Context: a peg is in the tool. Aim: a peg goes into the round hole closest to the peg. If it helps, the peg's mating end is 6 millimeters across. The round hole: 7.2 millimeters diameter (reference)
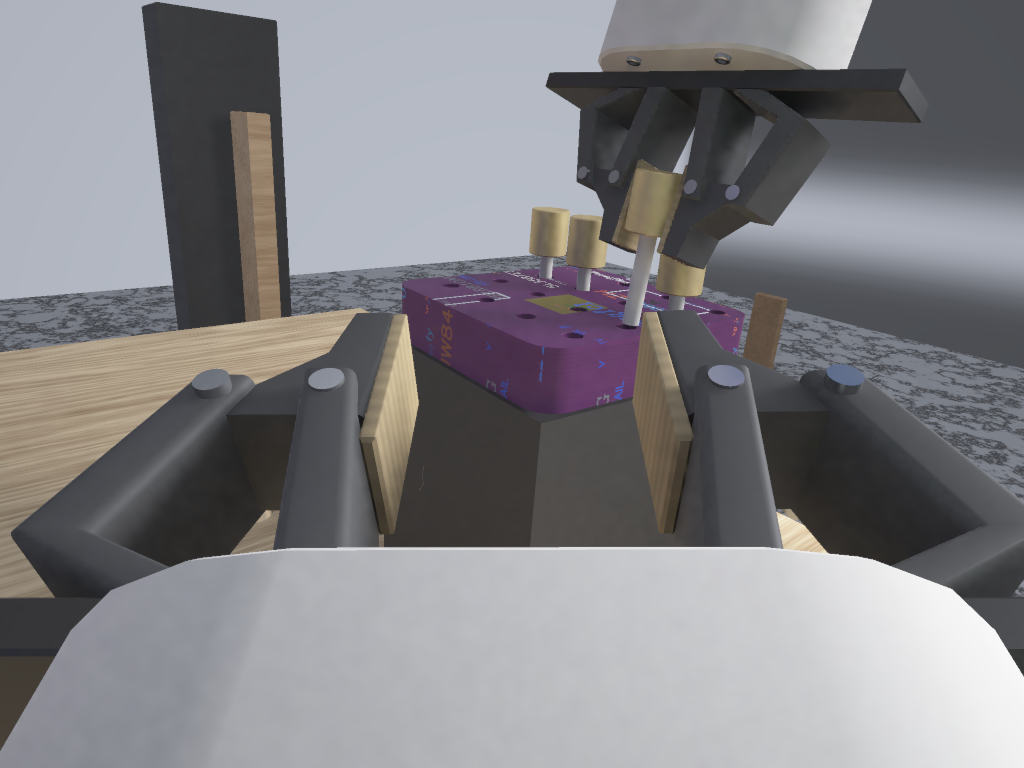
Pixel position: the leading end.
(630,323)
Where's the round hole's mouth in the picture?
(626,326)
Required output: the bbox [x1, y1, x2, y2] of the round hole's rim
[616, 323, 636, 329]
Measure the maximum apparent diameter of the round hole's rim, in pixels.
20
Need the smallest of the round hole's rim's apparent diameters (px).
5
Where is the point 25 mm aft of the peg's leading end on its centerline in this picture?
(644,254)
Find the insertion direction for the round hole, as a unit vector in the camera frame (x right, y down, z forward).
[-0.07, 0.93, 0.36]
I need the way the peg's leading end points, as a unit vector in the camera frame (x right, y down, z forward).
[-0.13, 0.92, 0.37]
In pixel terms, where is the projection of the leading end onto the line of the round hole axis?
(627,322)
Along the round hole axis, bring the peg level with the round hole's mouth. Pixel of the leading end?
(629,327)
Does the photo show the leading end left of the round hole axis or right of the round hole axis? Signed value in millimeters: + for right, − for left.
+1.2
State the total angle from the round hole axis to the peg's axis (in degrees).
3.9
